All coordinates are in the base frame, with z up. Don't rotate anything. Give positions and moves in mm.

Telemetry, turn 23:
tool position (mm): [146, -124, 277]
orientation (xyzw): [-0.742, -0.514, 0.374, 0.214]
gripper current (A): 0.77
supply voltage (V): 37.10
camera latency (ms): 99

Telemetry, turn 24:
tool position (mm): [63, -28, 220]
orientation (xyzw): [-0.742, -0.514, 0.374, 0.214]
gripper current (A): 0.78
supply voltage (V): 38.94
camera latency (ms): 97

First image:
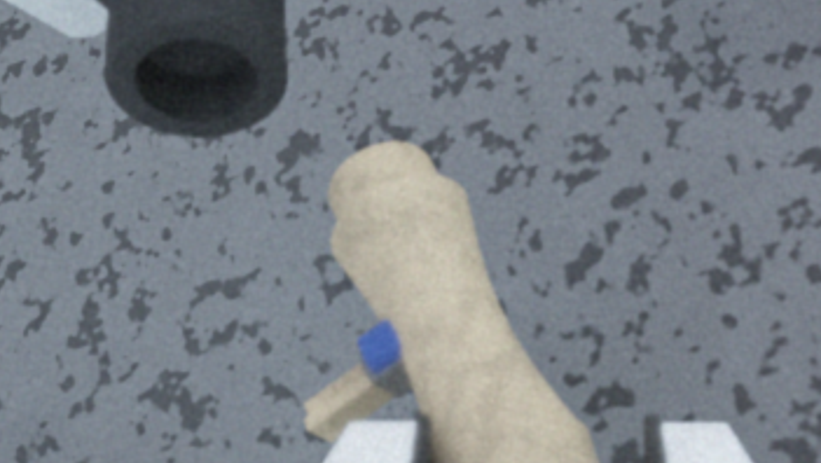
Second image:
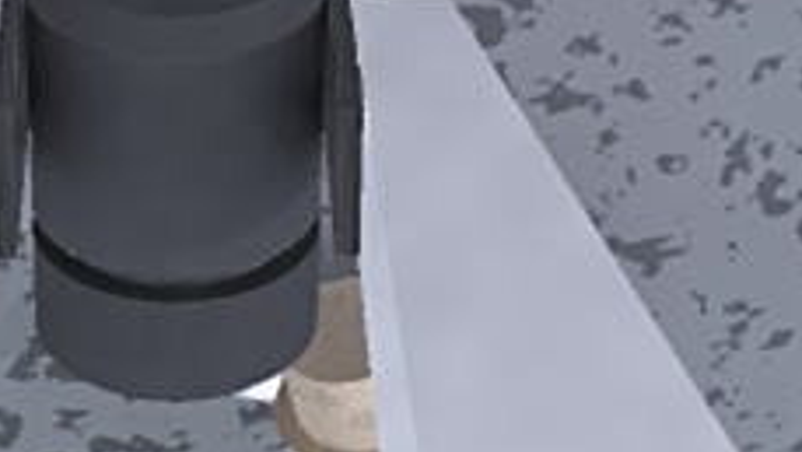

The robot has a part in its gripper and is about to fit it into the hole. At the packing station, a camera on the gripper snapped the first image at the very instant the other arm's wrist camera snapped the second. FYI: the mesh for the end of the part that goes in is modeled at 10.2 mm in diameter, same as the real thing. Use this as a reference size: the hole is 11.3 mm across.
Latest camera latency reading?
97 ms
